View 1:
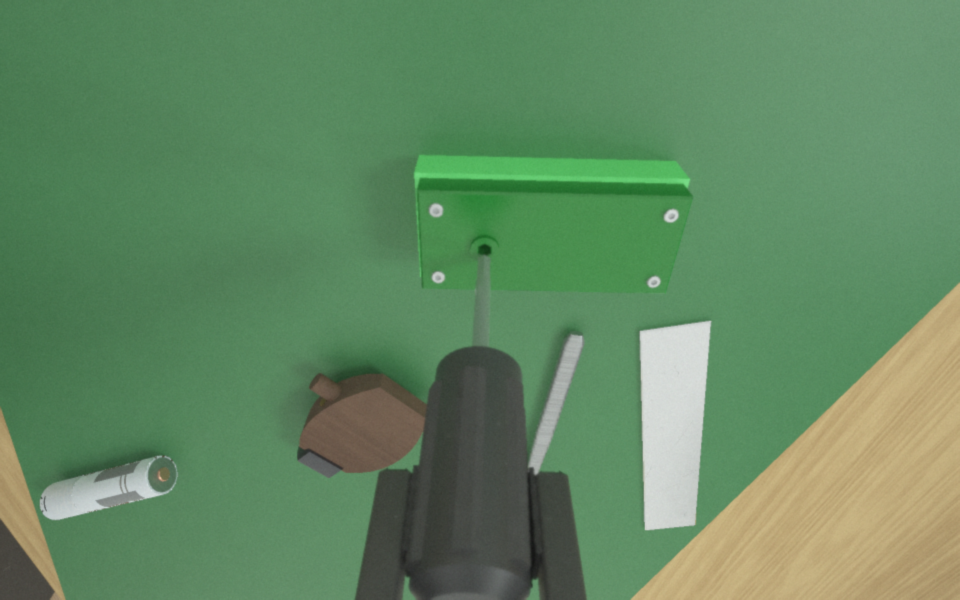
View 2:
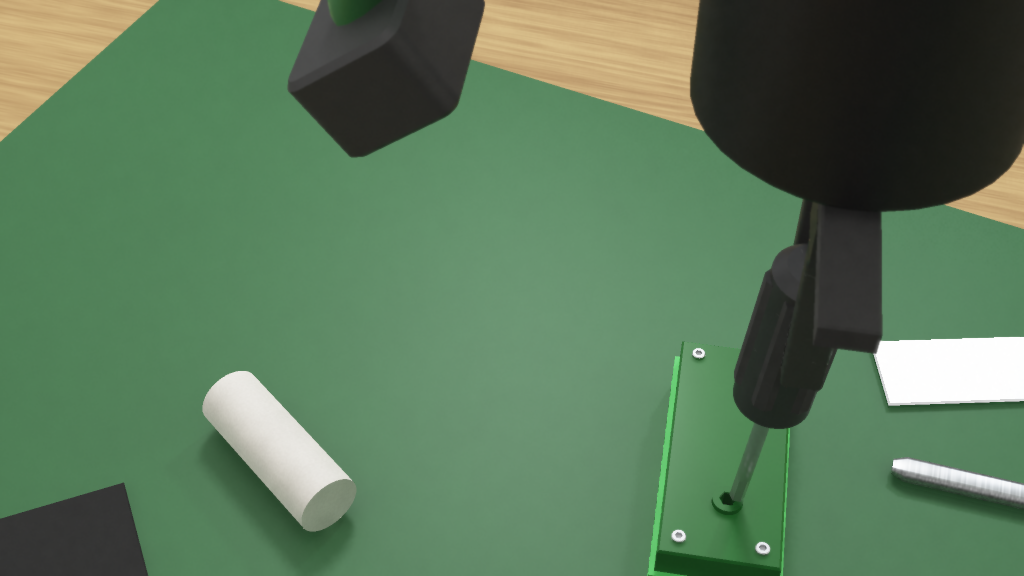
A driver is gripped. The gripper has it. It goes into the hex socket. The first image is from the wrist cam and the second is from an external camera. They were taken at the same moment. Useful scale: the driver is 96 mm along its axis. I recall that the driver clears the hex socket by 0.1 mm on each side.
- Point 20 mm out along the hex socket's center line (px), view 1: (484, 288)
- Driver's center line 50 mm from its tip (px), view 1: (478, 389)
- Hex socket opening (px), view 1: (484, 250)
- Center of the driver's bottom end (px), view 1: (484, 260)
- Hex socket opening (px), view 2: (727, 498)
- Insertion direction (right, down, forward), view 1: [0.01, -0.59, 0.81]
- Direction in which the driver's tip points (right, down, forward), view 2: [-0.08, 0.66, 0.74]
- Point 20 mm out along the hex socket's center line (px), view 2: (736, 455)
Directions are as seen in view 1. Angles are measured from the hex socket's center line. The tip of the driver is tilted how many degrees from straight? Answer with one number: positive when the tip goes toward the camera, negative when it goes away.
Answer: +5°
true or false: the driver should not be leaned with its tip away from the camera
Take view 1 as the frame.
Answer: false
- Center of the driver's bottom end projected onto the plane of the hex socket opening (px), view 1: (484, 257)
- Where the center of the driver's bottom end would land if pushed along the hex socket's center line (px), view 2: (735, 499)
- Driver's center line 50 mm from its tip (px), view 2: (775, 387)
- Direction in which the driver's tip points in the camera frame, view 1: [0.03, -0.65, 0.76]
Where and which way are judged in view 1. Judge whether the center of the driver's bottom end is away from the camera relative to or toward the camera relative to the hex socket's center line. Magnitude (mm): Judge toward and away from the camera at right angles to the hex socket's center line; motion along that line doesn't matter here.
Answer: Away, 2 mm
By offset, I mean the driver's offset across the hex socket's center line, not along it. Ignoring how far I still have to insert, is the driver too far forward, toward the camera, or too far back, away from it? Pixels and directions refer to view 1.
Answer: It's too far back.
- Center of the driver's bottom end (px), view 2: (736, 496)
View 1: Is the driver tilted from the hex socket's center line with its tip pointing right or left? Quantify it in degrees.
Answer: Right, 2 degrees
